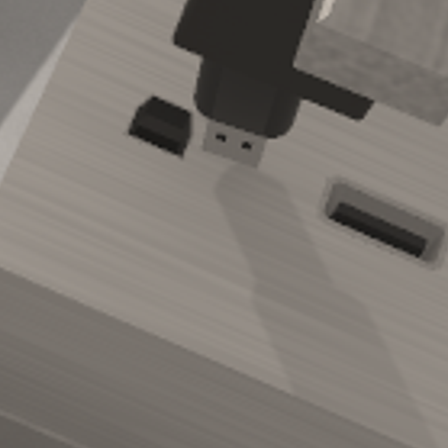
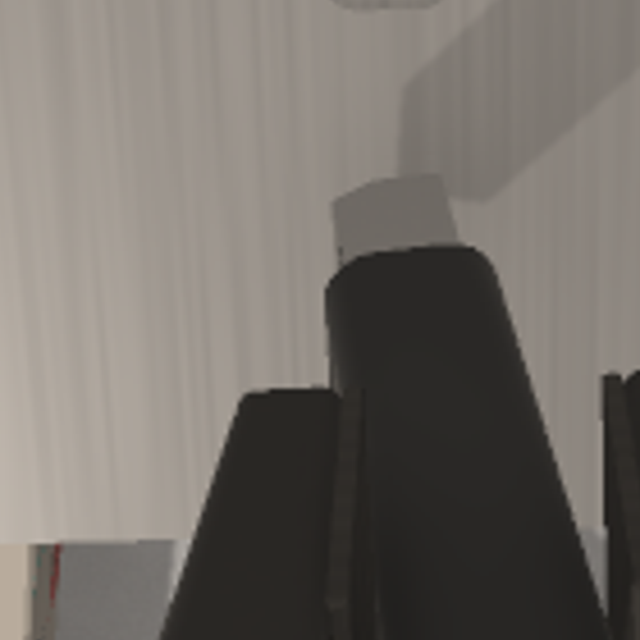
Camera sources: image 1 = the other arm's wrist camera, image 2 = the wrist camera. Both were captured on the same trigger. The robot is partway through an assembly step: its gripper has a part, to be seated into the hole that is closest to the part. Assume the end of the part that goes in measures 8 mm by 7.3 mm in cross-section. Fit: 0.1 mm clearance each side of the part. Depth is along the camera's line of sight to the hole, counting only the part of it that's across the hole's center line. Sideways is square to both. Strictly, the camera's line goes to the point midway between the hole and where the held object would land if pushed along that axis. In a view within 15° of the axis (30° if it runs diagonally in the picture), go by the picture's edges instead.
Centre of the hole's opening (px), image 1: (163, 124)
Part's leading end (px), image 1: (237, 137)
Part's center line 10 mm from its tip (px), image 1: (246, 102)
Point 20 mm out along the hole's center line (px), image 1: (202, 41)
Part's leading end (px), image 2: (387, 227)
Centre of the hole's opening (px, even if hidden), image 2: (395, 329)
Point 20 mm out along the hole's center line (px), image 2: (389, 489)
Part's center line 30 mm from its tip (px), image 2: (459, 530)
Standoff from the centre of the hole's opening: 4 mm
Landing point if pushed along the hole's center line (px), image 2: (388, 202)
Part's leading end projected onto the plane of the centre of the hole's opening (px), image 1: (229, 152)

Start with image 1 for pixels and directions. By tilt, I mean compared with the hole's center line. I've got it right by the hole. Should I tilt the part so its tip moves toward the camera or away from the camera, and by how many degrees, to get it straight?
Tip toward the camera, 9°

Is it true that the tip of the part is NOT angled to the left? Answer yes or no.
yes

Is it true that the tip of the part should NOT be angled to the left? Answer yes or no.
no

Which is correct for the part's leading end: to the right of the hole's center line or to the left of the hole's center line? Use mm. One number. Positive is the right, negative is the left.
10

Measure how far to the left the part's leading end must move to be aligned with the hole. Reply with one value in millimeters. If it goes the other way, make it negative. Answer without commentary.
10
